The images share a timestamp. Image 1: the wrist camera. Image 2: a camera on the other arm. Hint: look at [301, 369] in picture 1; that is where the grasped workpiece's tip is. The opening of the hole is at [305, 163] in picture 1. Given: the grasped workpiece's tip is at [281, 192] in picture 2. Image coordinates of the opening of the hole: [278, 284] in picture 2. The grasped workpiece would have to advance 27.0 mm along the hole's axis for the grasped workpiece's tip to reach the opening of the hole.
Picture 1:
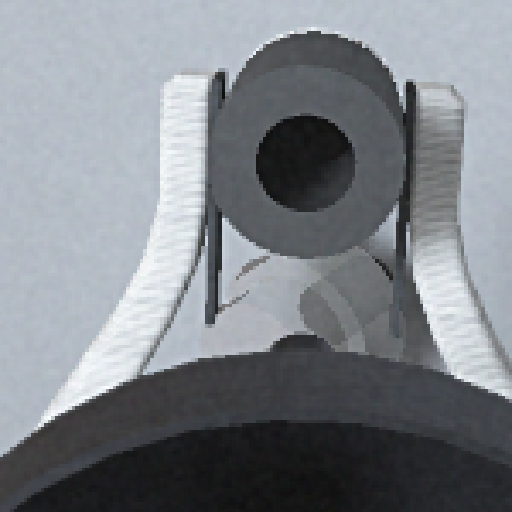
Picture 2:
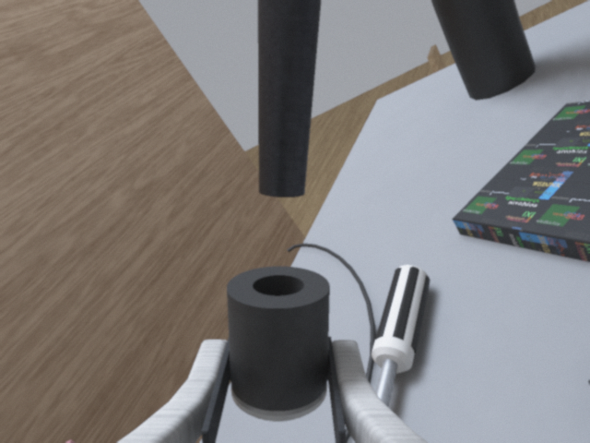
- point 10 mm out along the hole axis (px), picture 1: [301, 183]
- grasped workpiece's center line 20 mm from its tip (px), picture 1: [300, 440]
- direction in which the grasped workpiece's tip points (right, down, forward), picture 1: [-0.02, -0.27, 0.96]
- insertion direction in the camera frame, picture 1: [0.03, -0.27, 0.96]
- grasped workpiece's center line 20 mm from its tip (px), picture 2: [286, 84]
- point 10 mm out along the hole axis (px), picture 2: [278, 246]
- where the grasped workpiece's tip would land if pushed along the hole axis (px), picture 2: [282, 319]
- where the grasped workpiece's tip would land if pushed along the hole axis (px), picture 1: [311, 294]
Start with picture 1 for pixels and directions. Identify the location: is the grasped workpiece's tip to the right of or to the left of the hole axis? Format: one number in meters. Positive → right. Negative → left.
0.0034
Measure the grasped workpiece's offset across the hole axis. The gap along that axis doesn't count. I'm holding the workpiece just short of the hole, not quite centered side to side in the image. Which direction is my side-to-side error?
Rightward.
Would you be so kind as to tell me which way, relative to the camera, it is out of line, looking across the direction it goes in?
Away from the camera
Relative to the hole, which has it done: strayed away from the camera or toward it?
away
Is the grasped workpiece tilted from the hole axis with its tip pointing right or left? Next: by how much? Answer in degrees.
2.6 degrees left
